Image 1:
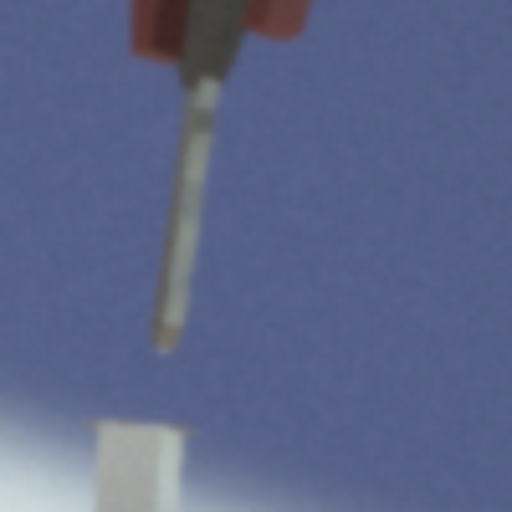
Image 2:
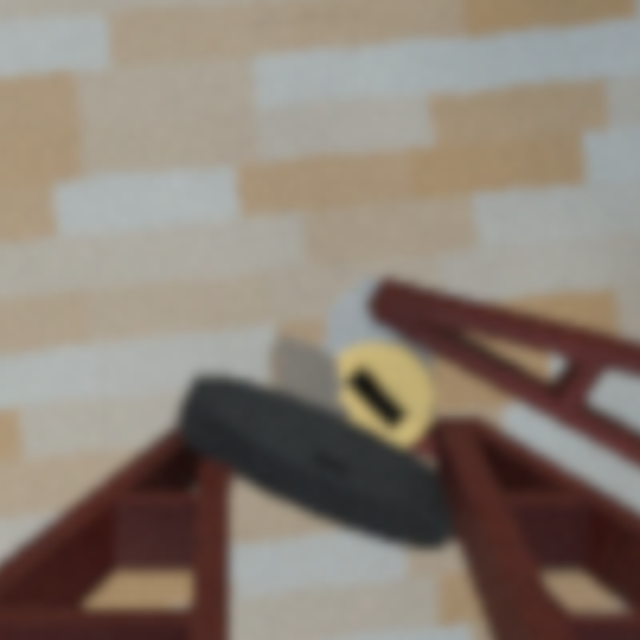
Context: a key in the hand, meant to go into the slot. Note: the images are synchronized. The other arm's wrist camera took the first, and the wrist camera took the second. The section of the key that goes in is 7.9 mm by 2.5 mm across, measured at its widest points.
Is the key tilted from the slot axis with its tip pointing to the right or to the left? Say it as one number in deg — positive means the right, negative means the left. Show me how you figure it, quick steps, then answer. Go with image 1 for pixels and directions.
Tip at (163, 349)
30 mm back along its center line: (199, 116)
If it were straight, that would be at (179, 116)
The difference has a component of 20.2 px to the right
At about 7.86 px/mm, that's 20.2 / 7.86 = 2.6 mm
Its back end leans asin(2.6 / 30) = 5° that way, so its tip points to the left
=> -5

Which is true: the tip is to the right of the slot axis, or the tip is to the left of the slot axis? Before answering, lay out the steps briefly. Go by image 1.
Tip at (163, 349), slot at (142, 428)
Gap along the axis ≈ 10.8 mm
Pushed straight in, it lands at (158, 435)
Its miss has a component of 16.6 px to the right
Scale that way ≈ 8.22 px/mm
Offset = 16.6 / 8.22 = 2.0 mm
=> Right

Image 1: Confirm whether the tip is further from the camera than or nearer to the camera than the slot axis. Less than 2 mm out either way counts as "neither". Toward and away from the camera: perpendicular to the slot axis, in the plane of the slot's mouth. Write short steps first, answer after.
Image 1: tip at (163, 349), slot at (142, 428)
Image 2: tip at (303, 352), slot at (376, 398)
Let g be the gap along the axis, d the offset away from image 1's camera, and s the offset to the right in image 1
s ≈ 2.0 mm
In image 1 it looks 10.1 mm out along the axis: 1.0 g - 0.06 d = 10.1
In image 2 it looks -8.6 mm across the axis (right is positive): -0.83 d + 0.55 s = -8.6
Solving: g = 10.8 mm, d = 11.7 mm
=> Further

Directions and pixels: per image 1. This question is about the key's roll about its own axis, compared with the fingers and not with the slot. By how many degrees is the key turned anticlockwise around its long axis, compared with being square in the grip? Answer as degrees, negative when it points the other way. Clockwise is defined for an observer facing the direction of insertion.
-23

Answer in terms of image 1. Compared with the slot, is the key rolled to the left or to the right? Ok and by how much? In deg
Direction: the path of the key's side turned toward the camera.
Right, 24°

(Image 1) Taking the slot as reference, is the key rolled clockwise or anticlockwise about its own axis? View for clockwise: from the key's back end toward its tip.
Anticlockwise
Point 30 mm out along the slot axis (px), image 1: (158, 179)
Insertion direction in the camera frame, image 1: [-0.07, 0.99, -0.10]
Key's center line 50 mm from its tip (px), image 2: (322, 465)
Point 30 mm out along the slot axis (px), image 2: (372, 475)
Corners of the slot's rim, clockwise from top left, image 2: (343, 381), (362, 364), (409, 415), (390, 431)
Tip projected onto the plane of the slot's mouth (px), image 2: (308, 329)
